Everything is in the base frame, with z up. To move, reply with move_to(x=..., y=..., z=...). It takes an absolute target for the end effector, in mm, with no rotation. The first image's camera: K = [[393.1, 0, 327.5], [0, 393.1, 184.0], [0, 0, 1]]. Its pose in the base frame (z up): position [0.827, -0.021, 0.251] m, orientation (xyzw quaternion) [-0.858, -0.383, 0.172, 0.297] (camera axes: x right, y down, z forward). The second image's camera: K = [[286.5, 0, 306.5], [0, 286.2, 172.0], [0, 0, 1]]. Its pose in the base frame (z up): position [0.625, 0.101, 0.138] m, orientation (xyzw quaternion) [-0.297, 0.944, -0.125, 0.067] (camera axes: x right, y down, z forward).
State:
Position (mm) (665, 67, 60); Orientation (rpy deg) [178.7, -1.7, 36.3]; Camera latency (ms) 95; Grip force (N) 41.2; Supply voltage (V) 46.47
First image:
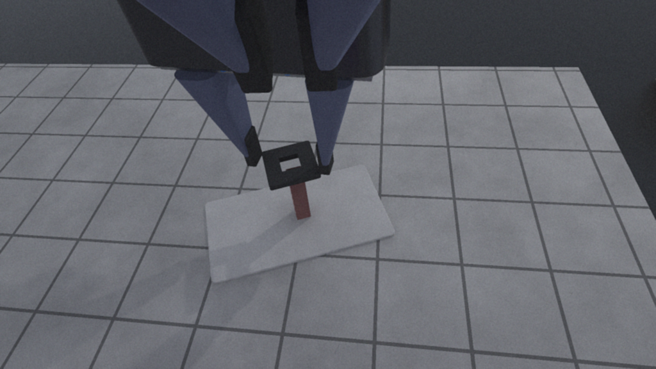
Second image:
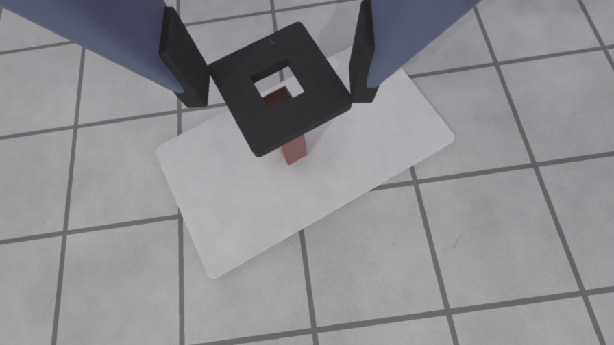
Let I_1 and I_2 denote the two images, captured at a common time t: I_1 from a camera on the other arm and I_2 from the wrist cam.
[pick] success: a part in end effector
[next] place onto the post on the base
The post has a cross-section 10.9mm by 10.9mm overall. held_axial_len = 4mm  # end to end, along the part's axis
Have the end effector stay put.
move_to(x=665, y=67, z=60)
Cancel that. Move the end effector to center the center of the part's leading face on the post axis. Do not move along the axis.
move_to(x=666, y=69, z=60)
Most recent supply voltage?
46.47 V
